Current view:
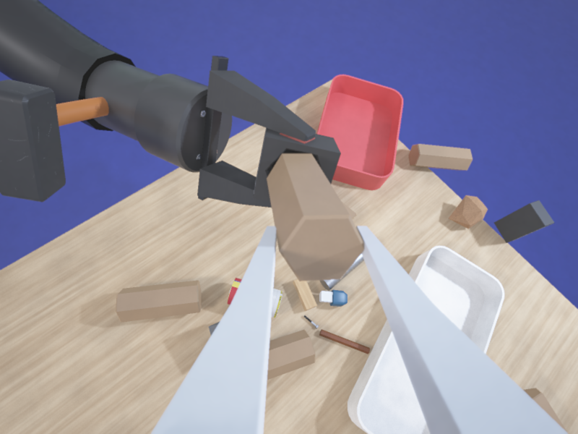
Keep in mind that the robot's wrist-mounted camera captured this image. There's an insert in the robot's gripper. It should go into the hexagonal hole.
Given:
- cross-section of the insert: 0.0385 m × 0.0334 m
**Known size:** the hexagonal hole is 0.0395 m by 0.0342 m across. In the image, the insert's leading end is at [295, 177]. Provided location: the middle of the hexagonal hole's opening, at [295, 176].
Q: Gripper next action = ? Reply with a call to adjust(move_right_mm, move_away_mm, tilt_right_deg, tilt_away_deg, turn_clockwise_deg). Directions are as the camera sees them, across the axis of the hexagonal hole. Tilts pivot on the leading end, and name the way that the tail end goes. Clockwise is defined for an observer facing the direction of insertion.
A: adjust(0.1, 0.3, -6, 3, 11)
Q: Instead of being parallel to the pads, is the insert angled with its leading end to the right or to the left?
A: Left
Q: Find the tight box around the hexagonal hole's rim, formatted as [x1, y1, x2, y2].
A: [267, 150, 322, 200]
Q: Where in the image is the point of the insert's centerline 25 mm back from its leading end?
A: [301, 192]
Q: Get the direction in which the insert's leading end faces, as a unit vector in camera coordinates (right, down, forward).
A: [-0.12, -0.46, 0.88]
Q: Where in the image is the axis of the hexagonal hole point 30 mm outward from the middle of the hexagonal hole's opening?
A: [297, 197]
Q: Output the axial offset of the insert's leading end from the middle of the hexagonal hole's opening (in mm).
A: 2.2
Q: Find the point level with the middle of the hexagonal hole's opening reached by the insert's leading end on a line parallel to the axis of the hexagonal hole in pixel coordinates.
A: [295, 176]
